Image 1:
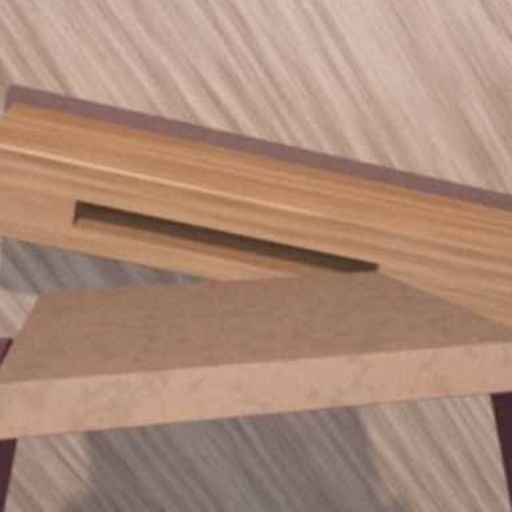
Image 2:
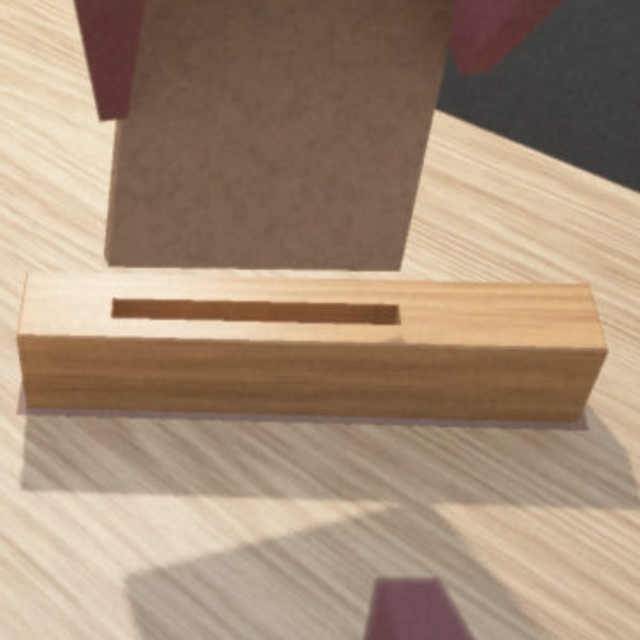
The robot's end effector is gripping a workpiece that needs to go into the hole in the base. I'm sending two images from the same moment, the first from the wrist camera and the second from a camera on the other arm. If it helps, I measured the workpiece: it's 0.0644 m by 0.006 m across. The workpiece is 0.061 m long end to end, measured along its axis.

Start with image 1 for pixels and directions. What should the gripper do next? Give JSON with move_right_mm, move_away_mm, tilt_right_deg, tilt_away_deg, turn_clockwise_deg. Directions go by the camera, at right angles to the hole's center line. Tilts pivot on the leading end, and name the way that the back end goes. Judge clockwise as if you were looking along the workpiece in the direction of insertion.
{"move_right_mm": 1.4, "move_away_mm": -2.3, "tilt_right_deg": -8, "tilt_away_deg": 22, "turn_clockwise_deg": 13}
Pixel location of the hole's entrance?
[227, 245]
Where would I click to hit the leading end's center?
[215, 296]
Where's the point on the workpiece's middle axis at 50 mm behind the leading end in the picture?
[266, 363]
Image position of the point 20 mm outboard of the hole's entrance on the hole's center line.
[223, 295]
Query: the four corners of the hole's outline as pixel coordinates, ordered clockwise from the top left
[76, 199], [380, 263], [371, 289], [71, 227]
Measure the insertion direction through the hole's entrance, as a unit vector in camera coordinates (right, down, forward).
[0.00, -0.40, 0.92]
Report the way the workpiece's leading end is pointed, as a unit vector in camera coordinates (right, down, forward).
[-0.18, -0.04, 0.98]
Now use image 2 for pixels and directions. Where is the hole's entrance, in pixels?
[254, 311]
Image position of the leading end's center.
[254, 264]
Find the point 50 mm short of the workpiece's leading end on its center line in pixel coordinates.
[290, 24]
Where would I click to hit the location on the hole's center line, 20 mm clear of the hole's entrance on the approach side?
[260, 246]
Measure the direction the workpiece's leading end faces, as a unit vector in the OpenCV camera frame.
[-0.09, 0.89, 0.45]
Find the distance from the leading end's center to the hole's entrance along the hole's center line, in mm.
17.0 mm
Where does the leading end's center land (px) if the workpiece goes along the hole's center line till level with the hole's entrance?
[250, 319]
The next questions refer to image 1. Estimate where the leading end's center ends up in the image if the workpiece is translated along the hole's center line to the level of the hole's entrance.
[219, 254]
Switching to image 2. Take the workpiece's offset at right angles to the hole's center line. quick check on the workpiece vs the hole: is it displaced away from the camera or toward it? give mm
toward the camera, 2.5 mm
